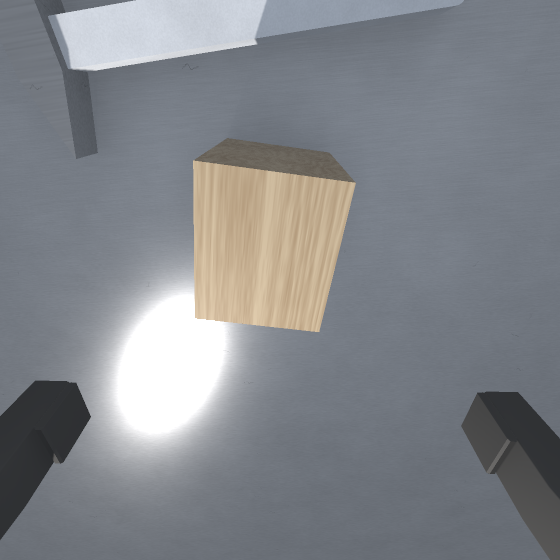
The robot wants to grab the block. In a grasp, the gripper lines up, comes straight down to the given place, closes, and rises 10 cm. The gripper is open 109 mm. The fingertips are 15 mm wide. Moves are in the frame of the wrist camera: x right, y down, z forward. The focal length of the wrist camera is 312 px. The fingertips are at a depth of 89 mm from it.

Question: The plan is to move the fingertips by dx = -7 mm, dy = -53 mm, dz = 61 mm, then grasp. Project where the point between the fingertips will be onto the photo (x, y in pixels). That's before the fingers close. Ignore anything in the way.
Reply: (264, 242)

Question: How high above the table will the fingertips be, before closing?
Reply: 62 mm

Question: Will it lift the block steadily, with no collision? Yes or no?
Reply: Yes

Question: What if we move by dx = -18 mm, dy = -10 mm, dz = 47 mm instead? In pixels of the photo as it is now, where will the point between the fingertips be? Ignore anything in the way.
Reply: (237, 339)

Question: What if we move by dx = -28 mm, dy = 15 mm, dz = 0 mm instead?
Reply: (179, 458)
